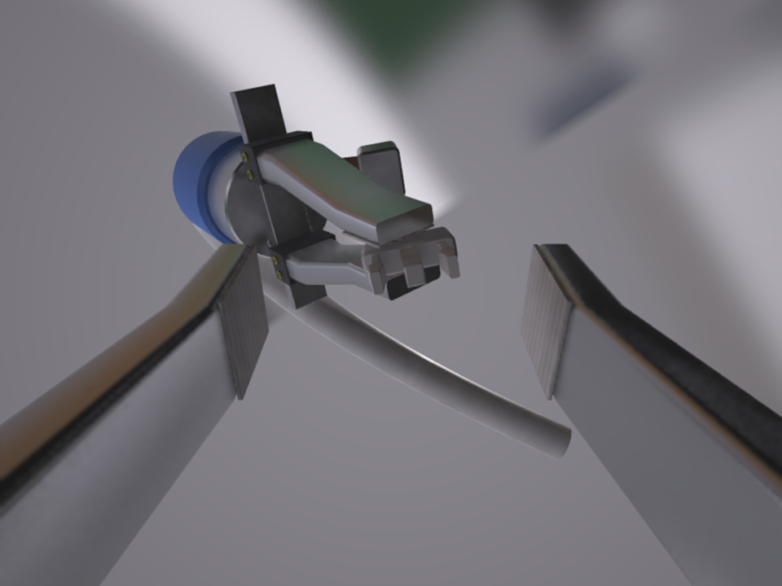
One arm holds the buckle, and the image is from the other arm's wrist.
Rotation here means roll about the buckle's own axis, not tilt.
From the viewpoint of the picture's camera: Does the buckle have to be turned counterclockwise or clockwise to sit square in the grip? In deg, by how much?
2° clockwise

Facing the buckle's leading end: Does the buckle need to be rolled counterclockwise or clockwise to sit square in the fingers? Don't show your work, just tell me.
Clockwise

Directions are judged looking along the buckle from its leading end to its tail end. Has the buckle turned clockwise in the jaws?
No

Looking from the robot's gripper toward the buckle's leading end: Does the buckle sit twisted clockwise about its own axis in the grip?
Yes
